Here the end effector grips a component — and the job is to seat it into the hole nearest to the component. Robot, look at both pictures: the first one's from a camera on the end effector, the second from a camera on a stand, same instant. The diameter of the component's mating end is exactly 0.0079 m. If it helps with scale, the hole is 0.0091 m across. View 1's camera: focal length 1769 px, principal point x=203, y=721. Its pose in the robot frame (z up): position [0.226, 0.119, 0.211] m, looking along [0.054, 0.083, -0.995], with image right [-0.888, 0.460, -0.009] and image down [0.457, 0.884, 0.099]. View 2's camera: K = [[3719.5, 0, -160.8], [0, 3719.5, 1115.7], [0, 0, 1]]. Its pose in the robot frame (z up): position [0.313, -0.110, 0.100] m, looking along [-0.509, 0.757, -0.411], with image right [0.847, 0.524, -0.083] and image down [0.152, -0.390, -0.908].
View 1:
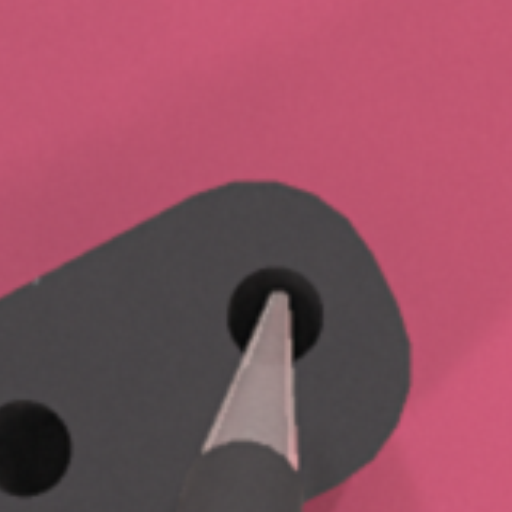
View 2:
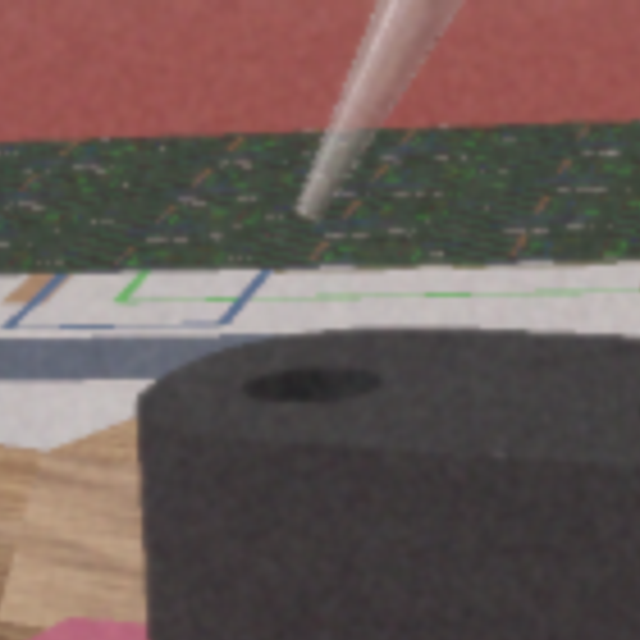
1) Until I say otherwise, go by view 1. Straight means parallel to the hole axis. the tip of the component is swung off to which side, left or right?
right

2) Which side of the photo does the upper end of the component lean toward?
The left.

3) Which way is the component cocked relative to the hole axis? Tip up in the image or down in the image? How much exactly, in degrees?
Up, 33 deg

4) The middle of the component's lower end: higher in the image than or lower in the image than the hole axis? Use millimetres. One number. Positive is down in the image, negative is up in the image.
0.0
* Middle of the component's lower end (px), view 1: x=279, y=300
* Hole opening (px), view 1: x=275, y=316
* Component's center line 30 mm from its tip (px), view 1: x=246, y=481
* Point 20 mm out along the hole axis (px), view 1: x=282, y=284
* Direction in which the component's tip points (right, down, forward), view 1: [0.11, -0.63, 0.77]
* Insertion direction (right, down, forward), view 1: [0.01, -0.10, 1.00]
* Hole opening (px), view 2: x=311, y=385
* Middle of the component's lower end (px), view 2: x=306, y=216
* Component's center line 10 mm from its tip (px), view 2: x=383, y=68
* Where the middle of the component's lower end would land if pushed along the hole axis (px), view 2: x=311, y=385
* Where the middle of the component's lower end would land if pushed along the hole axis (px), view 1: x=275, y=316

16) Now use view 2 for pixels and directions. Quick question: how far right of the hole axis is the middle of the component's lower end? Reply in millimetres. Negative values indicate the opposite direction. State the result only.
0.0
